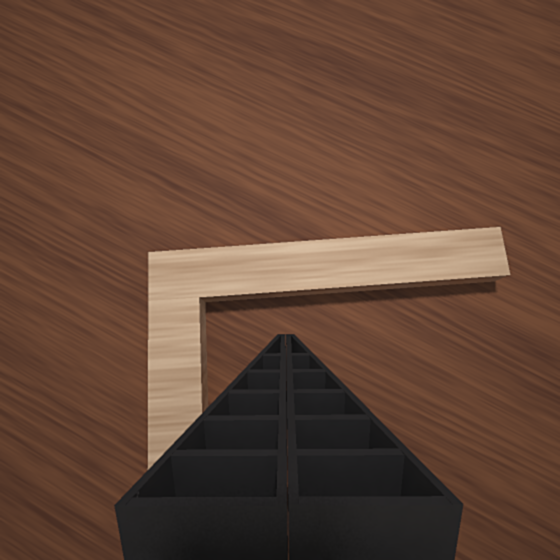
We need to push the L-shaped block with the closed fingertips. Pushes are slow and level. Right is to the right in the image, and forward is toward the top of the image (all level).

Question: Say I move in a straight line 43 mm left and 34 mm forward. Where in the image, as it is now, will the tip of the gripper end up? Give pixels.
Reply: [182, 272]

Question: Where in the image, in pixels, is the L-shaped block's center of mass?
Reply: [282, 300]

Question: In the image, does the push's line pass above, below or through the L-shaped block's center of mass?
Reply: Below it

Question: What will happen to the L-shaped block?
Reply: It slides, and turns clockwise by about 15° (seen from above).
